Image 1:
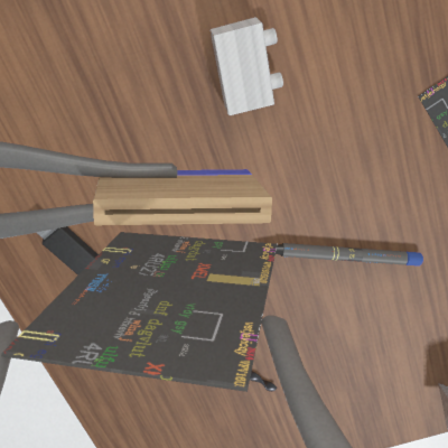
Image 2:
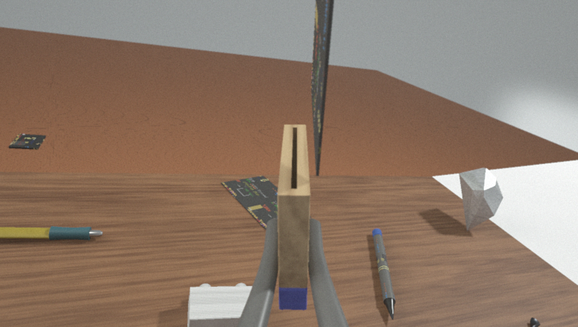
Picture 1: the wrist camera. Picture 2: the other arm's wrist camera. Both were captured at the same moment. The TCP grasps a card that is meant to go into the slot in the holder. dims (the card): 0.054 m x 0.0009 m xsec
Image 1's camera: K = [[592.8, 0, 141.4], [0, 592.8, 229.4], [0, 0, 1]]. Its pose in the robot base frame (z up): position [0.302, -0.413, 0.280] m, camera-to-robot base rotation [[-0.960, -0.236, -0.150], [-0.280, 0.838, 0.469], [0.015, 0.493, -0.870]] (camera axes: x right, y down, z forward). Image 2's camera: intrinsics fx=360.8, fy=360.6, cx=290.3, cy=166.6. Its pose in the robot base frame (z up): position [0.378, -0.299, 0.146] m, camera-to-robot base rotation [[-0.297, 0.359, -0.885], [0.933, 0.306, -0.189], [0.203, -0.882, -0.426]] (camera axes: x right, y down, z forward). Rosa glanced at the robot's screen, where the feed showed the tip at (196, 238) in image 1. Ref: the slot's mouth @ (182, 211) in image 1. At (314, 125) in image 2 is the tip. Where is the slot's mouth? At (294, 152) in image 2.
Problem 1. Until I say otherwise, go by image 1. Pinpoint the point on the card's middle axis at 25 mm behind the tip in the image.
(180, 265)

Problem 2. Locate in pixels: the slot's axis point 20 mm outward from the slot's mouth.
(187, 228)

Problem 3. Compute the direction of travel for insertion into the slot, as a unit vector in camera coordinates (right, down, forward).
[-0.01, -0.31, 0.95]

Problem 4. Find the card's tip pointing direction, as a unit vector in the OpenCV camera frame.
[0.28, -0.31, 0.91]

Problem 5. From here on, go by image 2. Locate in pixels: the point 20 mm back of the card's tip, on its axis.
(317, 75)

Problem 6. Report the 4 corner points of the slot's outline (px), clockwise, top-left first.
(292, 127), (297, 127), (297, 188), (290, 188)

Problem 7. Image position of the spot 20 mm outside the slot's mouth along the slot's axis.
(295, 98)

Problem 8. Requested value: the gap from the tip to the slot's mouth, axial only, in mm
9.1

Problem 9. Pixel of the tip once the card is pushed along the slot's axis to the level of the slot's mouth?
(313, 148)

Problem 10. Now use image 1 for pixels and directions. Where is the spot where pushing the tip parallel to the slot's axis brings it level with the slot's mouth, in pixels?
(193, 230)

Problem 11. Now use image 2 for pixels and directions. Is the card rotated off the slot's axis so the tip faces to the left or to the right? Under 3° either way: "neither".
neither

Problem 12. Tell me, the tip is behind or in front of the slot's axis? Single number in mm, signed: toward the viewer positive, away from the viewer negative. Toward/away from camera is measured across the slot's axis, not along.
-4.2

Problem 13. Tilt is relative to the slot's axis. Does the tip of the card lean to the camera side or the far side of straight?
It leans to the far side, by 17°.

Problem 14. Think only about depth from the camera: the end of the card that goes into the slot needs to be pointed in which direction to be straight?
Toward the camera

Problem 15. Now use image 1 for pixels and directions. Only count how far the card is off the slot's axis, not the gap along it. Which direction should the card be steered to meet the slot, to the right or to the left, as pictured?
It should be steered to the left.

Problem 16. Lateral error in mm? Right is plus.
1.8 mm
